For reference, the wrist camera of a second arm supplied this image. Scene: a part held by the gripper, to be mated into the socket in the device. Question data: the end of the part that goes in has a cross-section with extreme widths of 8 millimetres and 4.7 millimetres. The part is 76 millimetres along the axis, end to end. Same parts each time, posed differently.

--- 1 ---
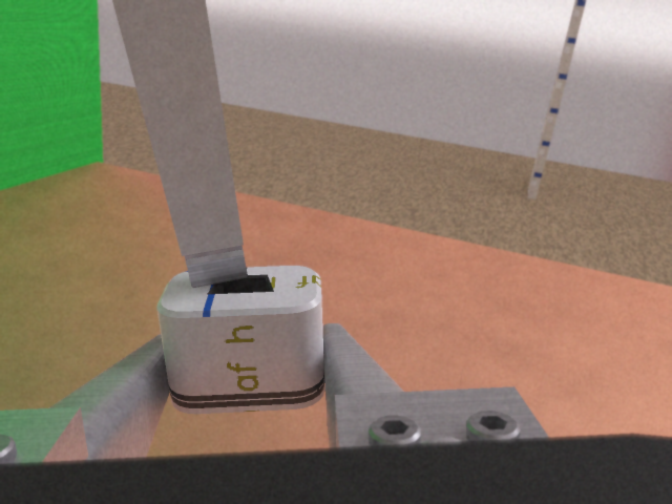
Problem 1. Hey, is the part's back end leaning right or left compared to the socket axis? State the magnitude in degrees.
5.1° left

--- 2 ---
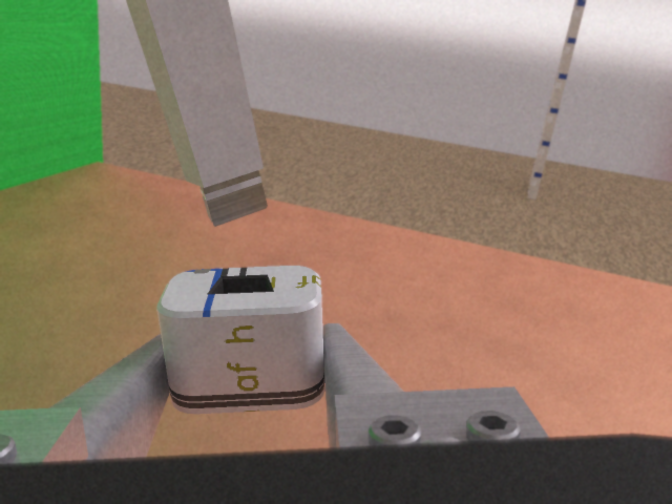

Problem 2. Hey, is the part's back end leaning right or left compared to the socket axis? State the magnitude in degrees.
9.6° left

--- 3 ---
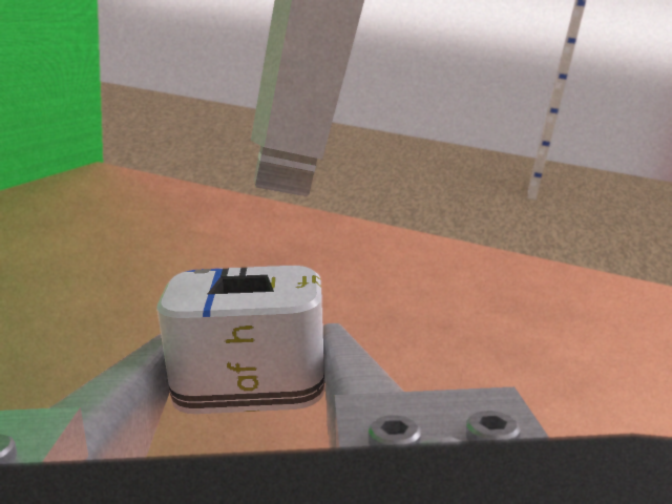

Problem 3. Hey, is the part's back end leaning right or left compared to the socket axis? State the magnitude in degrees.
16.0° right

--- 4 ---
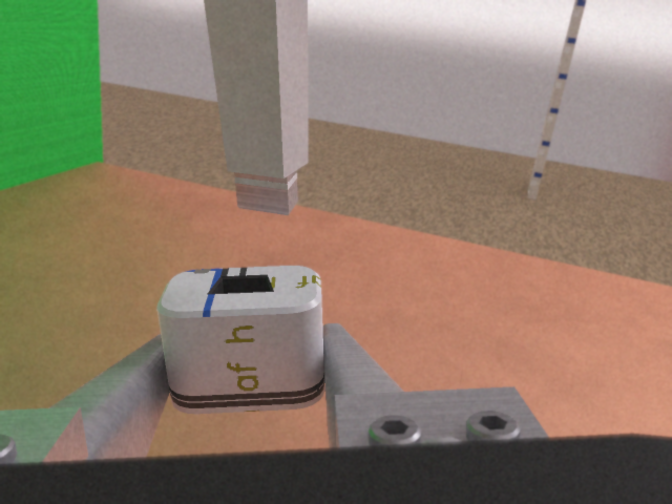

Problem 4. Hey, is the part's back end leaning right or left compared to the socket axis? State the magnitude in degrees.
0.3° left

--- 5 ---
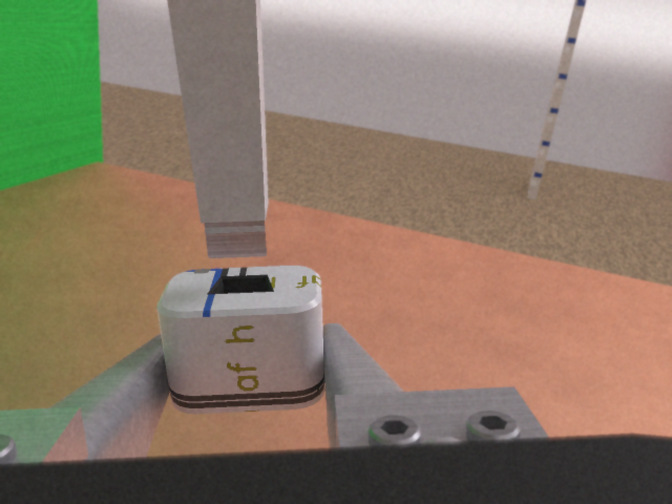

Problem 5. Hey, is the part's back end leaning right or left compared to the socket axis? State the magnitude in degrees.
0.0°
